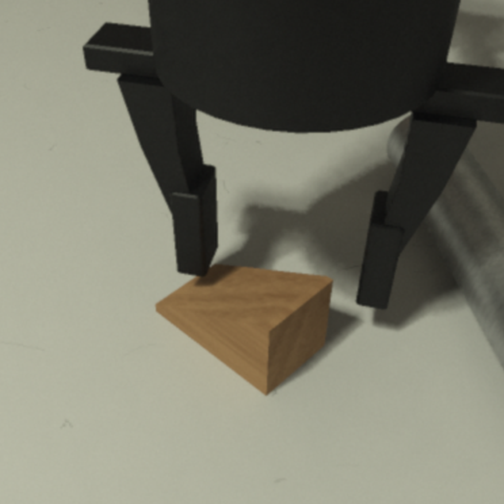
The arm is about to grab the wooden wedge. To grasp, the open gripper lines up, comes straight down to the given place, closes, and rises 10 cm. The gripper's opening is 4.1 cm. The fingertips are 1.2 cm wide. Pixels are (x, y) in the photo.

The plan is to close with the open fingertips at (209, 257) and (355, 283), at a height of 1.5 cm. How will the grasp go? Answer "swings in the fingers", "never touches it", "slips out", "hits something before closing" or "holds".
slips out
